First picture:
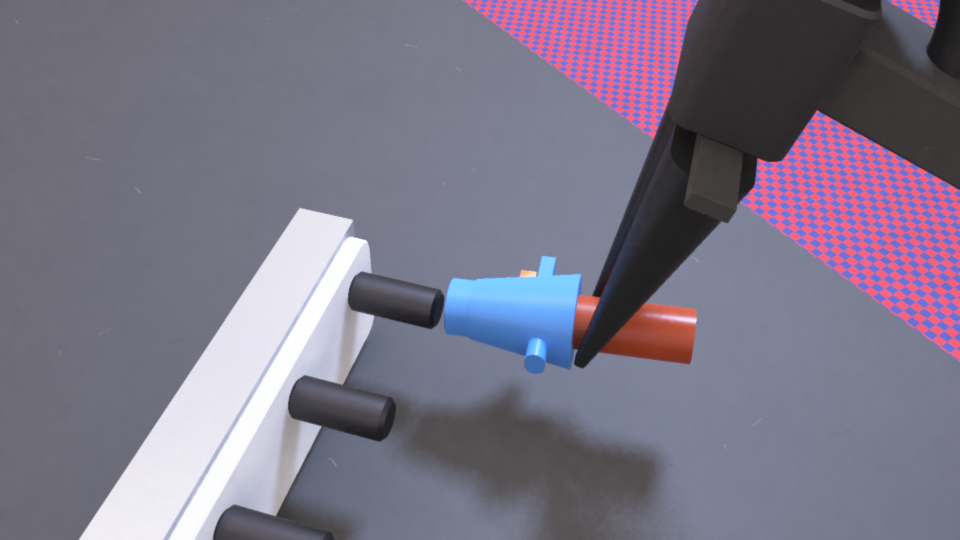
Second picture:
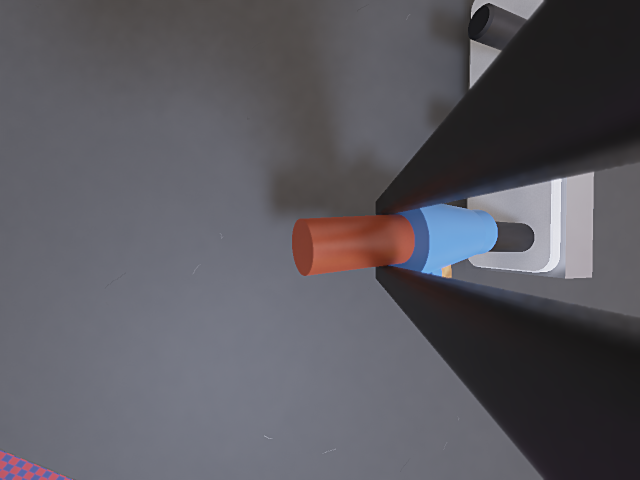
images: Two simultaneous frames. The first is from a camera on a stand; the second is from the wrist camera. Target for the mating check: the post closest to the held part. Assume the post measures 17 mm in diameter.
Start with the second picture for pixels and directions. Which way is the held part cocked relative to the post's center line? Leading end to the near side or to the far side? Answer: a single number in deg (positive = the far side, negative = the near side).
3

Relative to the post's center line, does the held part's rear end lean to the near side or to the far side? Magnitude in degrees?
near side, 3°

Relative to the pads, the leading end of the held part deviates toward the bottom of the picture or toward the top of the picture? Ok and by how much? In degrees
up, 4°

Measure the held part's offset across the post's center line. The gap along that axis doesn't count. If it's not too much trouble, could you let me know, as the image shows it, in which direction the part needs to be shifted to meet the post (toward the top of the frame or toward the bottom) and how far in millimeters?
Toward the bottom of the frame, 2.1 mm

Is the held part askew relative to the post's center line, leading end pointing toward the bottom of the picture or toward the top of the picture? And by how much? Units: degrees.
up, 5°

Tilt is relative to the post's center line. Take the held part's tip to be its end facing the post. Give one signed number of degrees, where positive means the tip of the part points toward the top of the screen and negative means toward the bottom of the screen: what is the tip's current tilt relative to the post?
5

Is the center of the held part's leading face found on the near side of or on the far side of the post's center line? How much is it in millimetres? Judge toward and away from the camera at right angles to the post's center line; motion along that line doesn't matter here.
near side, 6.0 mm

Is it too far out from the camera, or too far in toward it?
Too far in toward the camera, 6.0 mm.
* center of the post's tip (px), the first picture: [439, 310]
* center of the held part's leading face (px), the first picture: [450, 306]
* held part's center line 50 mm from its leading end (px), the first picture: [572, 321]
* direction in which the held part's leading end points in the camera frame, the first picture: [-0.98, -0.12, 0.16]
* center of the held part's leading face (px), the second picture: [476, 231]
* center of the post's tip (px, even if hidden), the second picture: [474, 235]
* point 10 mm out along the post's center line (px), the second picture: [460, 235]
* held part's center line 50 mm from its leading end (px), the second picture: [399, 238]
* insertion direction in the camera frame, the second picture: [0.93, 0.02, 0.38]
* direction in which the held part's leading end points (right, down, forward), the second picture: [0.90, -0.07, 0.42]
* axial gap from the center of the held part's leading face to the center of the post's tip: 5.4 mm
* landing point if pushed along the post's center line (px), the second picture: [484, 232]
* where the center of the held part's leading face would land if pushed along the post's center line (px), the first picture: [437, 303]
